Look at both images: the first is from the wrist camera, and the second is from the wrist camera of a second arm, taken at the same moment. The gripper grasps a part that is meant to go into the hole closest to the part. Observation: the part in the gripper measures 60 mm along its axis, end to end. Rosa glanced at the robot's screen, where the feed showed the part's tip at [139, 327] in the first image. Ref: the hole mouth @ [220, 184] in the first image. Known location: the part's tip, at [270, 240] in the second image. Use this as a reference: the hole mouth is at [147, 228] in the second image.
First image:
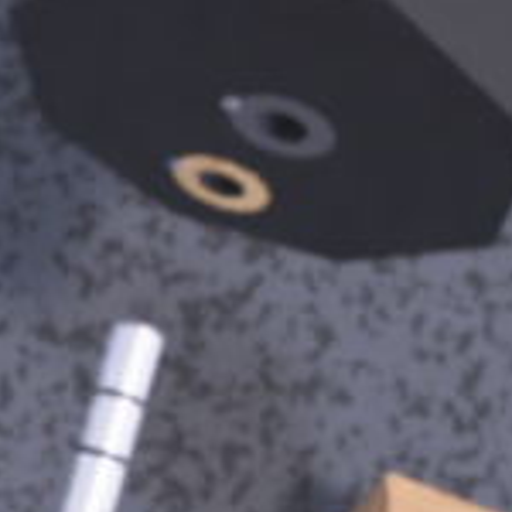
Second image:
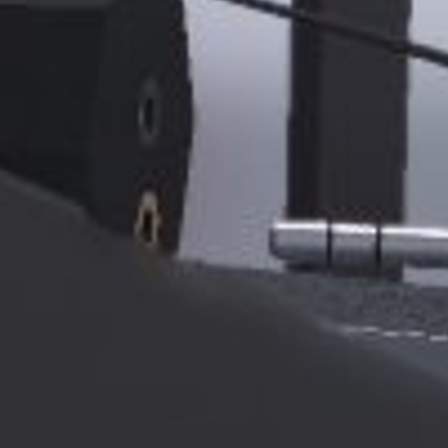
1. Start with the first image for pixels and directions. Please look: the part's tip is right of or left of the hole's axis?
left
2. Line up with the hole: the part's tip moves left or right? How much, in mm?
2 mm right
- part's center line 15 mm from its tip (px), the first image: [105, 441]
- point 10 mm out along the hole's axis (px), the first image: [190, 254]
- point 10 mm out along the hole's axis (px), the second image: [206, 232]
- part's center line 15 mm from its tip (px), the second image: [366, 245]
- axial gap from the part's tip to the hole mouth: 21 mm
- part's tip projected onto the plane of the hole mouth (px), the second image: [143, 231]
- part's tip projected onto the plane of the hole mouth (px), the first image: [203, 176]
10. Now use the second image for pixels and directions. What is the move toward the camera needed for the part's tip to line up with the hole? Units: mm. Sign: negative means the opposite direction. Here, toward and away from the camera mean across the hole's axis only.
-2
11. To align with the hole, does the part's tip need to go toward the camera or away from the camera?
away
